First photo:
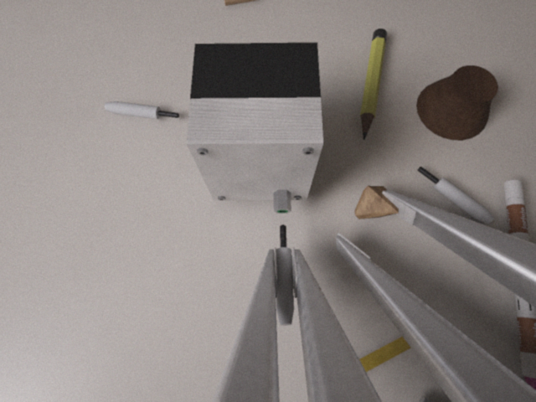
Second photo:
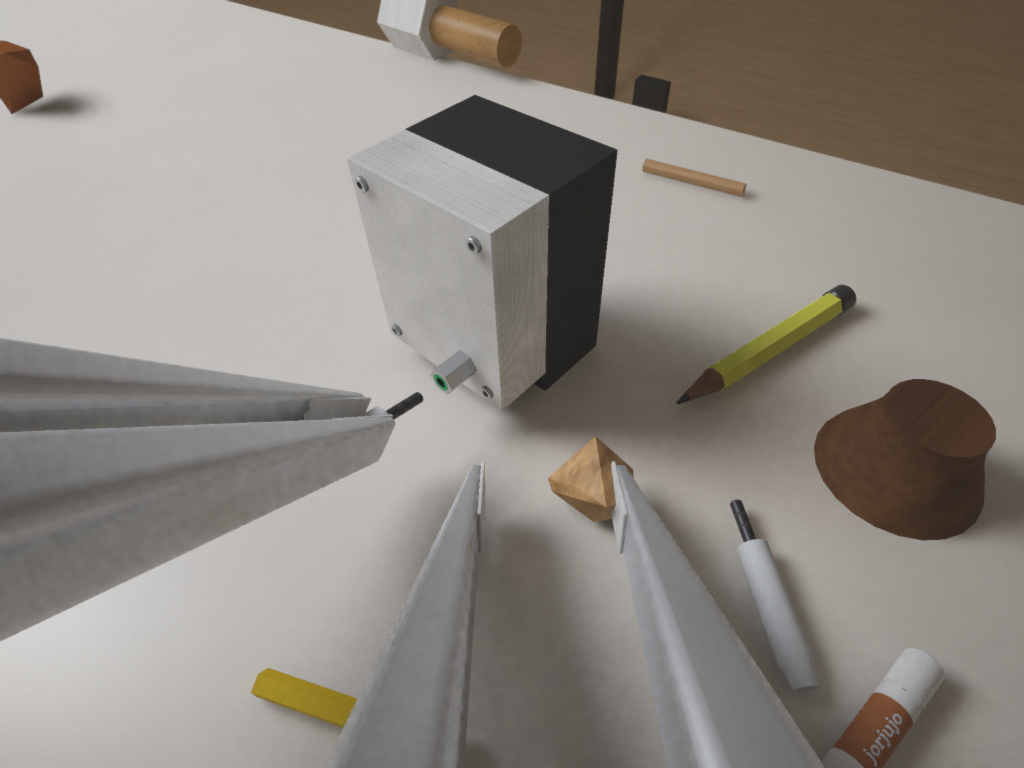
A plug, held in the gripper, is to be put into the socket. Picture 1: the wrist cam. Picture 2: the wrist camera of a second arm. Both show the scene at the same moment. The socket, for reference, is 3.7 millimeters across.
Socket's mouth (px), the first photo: [282, 211]
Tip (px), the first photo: [282, 225]
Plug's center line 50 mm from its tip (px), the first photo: [285, 324]
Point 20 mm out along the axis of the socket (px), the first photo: [283, 247]
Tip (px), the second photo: [420, 396]
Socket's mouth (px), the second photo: [440, 382]
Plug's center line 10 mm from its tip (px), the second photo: [394, 412]
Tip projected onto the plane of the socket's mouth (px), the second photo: [440, 380]
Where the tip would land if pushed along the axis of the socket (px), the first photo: [282, 210]
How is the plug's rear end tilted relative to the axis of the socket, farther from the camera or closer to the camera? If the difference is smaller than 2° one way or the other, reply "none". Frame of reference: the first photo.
Closer
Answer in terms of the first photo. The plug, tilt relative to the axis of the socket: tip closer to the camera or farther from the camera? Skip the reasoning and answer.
Farther
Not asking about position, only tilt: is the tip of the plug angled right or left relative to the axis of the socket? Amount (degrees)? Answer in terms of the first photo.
Left, 1°
